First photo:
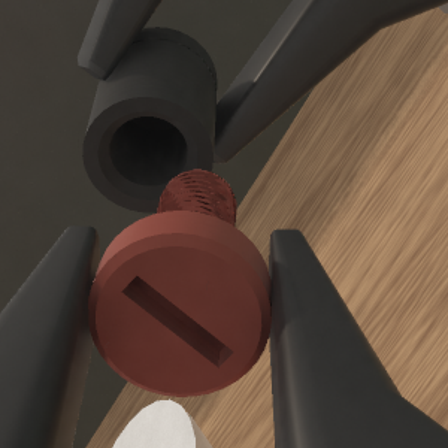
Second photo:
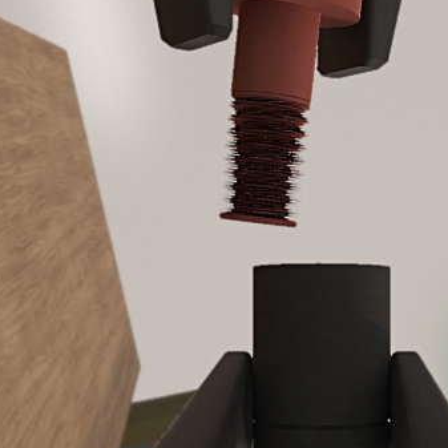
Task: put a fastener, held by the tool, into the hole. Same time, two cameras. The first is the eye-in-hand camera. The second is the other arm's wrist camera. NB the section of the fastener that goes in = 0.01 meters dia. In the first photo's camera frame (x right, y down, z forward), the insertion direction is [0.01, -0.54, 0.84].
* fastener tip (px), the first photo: [198, 204]
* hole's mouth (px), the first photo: [148, 156]
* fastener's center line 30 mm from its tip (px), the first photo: [180, 312]
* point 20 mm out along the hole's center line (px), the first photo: [135, 238]
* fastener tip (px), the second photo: [257, 223]
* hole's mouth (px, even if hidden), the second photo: [321, 267]
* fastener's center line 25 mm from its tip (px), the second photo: [280, 12]
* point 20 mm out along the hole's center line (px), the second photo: [321, 103]
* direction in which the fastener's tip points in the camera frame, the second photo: [-0.12, 0.98, 0.13]
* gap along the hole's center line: 5.3 mm
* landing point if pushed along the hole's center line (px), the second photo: [258, 266]
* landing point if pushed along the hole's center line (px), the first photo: [200, 183]
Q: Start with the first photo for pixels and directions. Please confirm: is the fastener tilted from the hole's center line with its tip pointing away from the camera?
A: yes
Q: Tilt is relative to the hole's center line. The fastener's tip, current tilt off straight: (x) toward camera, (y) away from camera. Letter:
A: y
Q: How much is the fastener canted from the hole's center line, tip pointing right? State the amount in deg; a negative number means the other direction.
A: +2.7
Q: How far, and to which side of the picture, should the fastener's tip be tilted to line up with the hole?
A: 2.7° to the left
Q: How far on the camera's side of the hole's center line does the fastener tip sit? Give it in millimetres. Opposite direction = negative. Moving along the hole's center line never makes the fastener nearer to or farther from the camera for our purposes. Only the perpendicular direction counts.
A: -3.2
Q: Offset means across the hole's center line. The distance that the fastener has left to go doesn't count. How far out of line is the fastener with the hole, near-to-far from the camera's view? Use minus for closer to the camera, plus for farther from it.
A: +3.2 mm
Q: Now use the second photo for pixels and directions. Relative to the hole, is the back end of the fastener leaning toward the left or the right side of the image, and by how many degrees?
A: Toward the right side, 6.4 degrees
